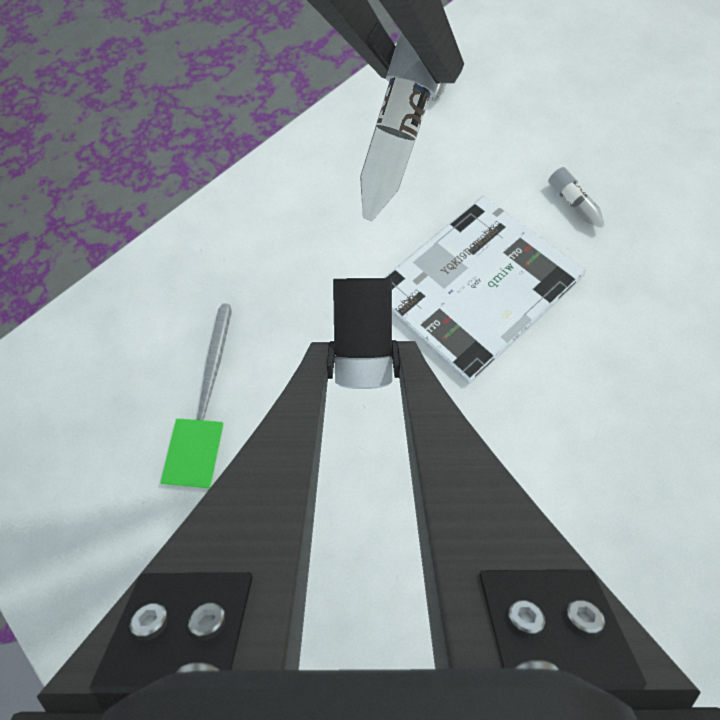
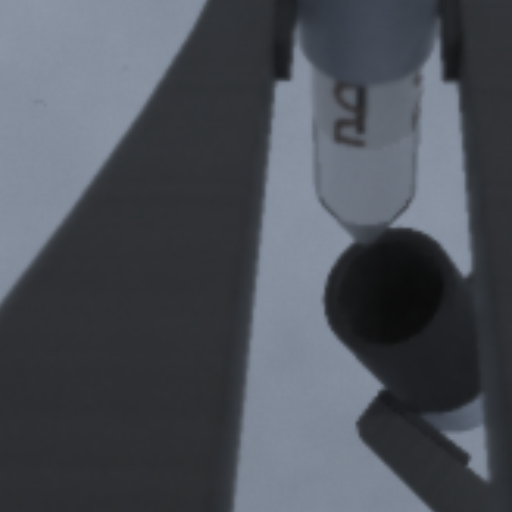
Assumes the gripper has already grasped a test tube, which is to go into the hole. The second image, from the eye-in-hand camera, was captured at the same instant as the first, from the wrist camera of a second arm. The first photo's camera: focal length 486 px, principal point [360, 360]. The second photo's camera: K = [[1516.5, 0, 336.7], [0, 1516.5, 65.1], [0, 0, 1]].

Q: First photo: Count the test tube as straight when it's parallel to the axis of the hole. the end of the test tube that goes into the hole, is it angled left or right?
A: left
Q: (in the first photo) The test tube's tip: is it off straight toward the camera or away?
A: Away, by 9°.
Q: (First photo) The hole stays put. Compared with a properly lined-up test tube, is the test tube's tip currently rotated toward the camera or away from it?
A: The tip is rotated 9° away from the camera.
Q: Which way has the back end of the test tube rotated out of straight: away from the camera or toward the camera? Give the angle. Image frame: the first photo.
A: Toward the camera, 9°
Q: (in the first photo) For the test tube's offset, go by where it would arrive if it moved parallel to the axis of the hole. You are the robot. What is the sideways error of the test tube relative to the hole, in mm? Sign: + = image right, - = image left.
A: +2 mm
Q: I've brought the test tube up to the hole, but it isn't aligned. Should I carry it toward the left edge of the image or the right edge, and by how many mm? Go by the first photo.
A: The left edge, 2 mm
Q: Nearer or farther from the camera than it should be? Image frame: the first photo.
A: nearer
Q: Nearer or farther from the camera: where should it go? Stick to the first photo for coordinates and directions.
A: farther
